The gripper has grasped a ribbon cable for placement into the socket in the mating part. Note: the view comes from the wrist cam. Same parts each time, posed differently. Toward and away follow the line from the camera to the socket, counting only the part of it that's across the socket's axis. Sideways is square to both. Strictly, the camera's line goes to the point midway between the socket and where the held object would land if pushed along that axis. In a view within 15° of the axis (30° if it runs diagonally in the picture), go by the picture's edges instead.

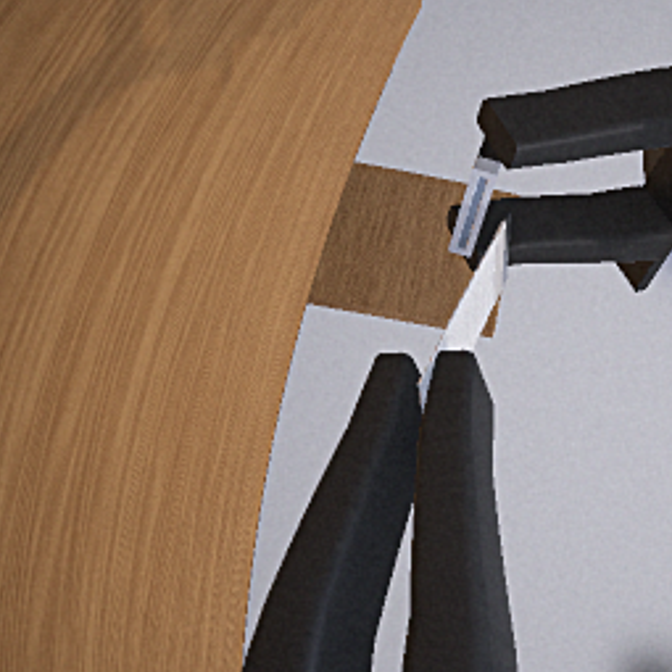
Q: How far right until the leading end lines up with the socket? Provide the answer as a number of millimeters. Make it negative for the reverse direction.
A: -11
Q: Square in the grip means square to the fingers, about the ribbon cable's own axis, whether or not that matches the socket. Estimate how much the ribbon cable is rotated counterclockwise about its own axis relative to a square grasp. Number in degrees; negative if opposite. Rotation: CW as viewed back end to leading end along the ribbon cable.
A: -14
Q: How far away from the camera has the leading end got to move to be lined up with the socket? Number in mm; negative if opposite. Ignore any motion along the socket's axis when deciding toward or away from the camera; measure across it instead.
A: -5

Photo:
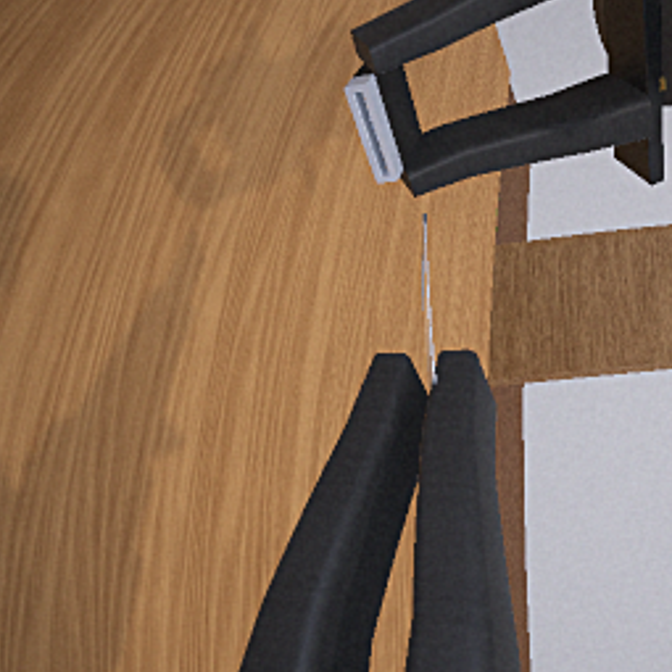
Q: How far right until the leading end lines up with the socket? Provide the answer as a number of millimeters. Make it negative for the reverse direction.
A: -25
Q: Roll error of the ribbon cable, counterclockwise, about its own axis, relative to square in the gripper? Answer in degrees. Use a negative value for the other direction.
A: -17
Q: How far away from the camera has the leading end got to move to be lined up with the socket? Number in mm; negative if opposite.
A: -18

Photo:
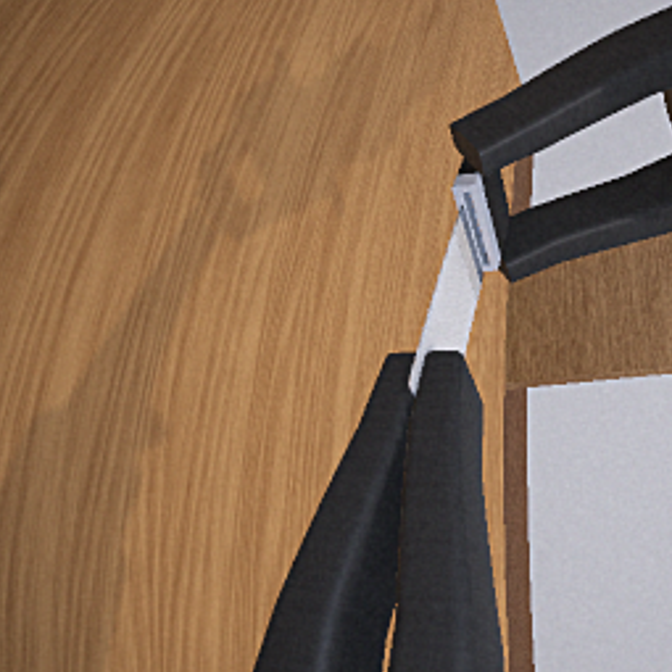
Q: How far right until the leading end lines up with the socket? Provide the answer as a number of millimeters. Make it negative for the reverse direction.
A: 0
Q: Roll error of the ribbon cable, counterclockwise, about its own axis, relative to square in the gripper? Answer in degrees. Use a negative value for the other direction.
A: 0
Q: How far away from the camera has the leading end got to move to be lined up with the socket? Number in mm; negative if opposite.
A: 0

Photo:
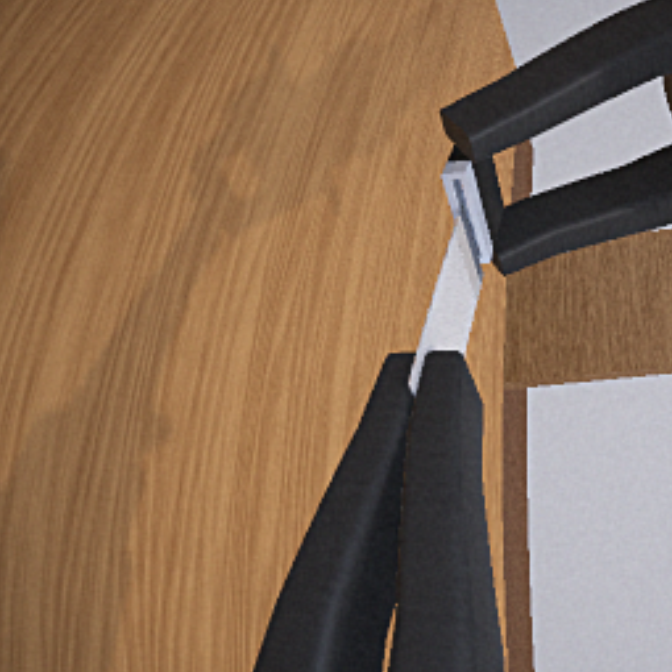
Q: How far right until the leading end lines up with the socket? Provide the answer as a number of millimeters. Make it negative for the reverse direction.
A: -3
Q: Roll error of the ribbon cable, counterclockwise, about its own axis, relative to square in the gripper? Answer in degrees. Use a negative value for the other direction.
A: 0
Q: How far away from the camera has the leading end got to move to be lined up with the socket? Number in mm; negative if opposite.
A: -6

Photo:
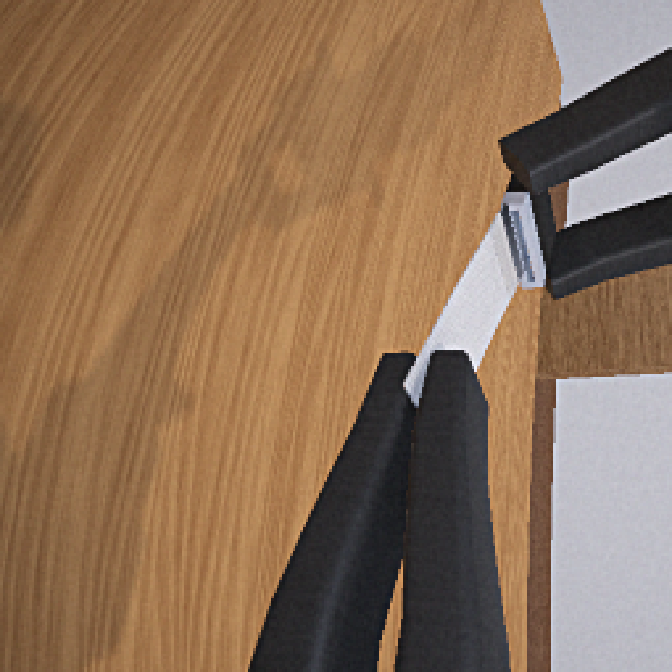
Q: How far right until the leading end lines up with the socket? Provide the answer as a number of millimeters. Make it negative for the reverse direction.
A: 3
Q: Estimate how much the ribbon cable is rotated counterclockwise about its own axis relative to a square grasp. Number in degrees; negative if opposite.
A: 0
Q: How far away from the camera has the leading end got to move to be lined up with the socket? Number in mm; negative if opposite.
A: 6
